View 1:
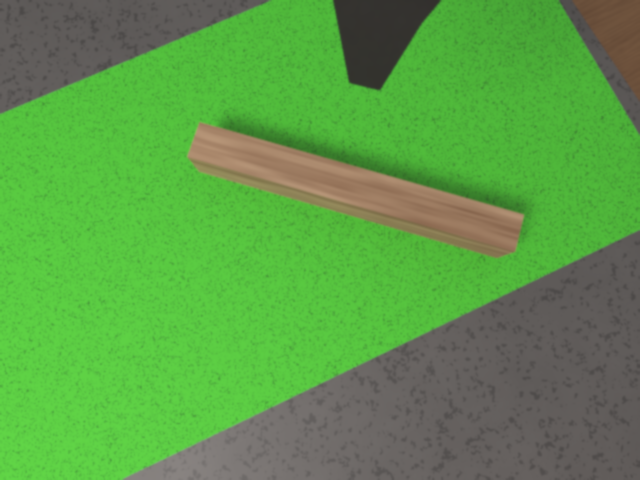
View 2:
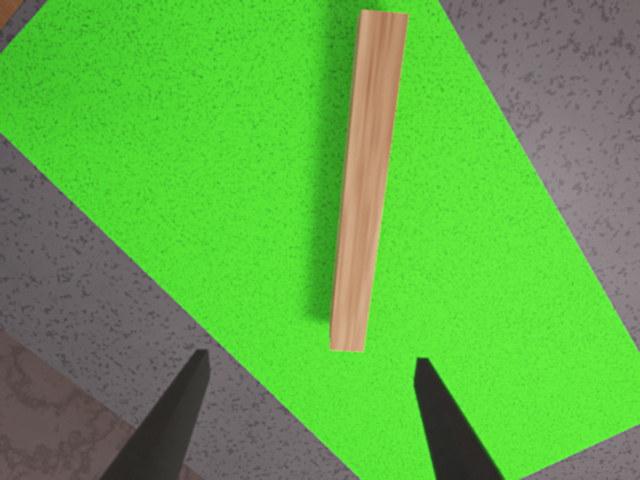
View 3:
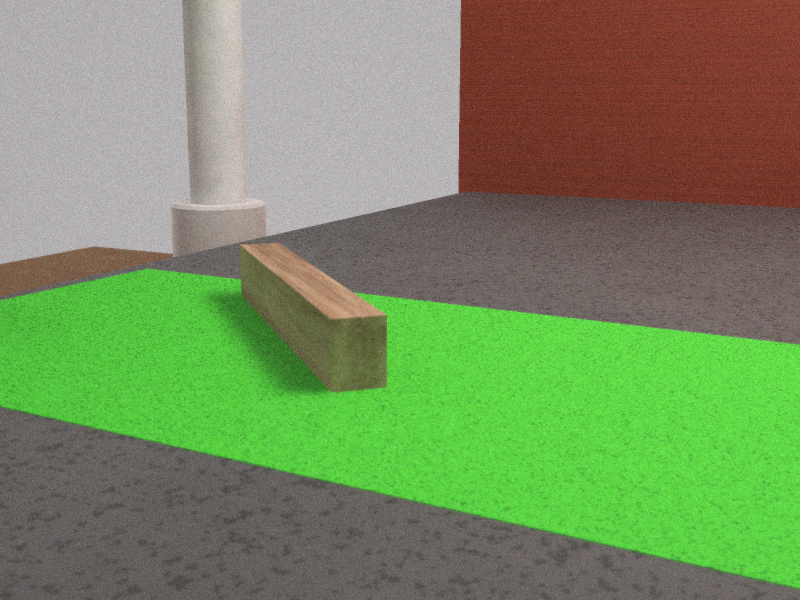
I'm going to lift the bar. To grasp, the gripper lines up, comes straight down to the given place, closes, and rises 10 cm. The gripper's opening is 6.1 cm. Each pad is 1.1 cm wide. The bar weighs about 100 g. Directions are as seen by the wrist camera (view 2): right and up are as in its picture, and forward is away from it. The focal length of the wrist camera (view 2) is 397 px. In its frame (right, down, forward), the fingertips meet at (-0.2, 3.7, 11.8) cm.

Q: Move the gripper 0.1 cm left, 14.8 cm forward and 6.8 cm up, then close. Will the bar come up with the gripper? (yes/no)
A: no
